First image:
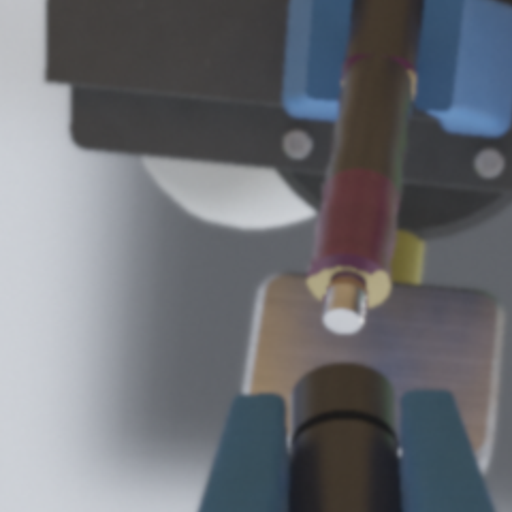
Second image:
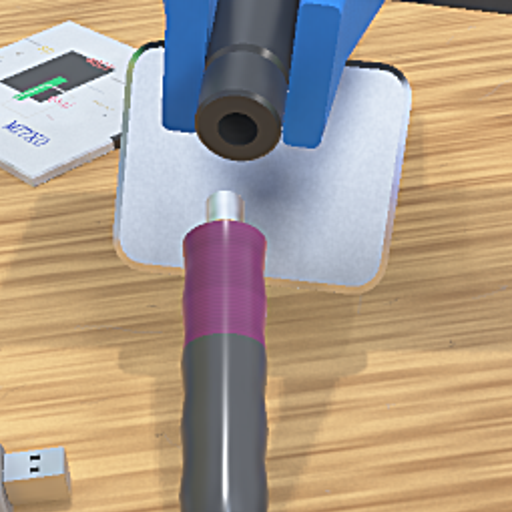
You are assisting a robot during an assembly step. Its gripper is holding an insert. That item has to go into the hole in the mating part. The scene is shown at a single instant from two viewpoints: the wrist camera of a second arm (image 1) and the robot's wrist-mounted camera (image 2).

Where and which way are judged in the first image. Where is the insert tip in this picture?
(342, 321)

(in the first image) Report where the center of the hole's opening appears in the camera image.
(343, 397)

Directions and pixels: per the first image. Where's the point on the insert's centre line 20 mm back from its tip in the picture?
(365, 170)

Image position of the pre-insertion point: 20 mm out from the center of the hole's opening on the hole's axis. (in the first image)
(340, 249)

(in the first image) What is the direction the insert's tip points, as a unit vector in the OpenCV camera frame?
[-0.12, 0.84, -0.53]

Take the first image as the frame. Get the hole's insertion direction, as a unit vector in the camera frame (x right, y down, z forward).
[0.01, 0.75, -0.66]

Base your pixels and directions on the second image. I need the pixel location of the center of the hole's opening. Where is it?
(237, 129)

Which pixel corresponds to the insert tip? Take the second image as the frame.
(224, 201)

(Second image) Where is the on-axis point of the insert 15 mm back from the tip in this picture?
(224, 343)

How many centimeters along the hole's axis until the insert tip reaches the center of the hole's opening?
1.21 cm

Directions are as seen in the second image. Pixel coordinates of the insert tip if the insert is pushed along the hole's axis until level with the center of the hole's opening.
(240, 111)

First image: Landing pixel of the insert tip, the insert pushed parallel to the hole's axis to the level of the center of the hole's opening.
(344, 414)

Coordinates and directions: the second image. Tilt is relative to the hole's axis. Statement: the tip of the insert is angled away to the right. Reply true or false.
false

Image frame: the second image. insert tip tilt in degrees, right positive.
-8

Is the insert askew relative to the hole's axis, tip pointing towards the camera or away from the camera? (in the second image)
Towards

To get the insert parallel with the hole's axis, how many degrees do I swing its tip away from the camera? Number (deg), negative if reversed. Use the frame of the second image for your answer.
8

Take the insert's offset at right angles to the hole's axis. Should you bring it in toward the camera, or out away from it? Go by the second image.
Out away from it

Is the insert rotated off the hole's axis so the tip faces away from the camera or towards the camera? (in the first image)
Away

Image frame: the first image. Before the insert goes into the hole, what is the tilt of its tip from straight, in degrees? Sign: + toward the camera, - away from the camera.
-9°
